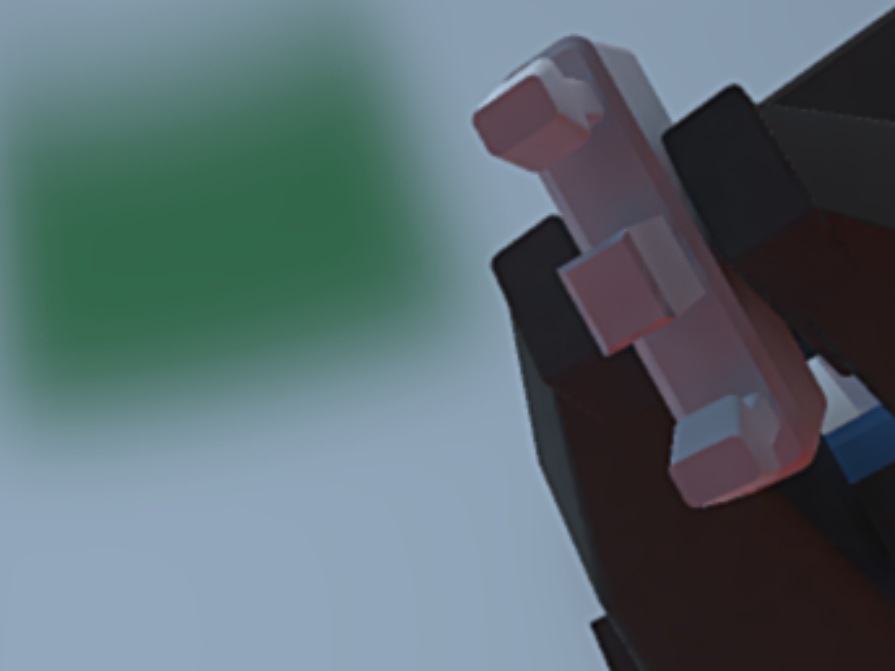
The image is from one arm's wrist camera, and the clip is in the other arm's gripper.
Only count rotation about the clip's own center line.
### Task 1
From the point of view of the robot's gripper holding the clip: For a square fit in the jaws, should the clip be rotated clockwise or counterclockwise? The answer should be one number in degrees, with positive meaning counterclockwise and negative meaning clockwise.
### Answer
-4

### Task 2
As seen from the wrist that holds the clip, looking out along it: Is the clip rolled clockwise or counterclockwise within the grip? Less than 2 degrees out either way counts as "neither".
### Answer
Counterclockwise

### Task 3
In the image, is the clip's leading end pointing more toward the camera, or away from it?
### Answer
Toward
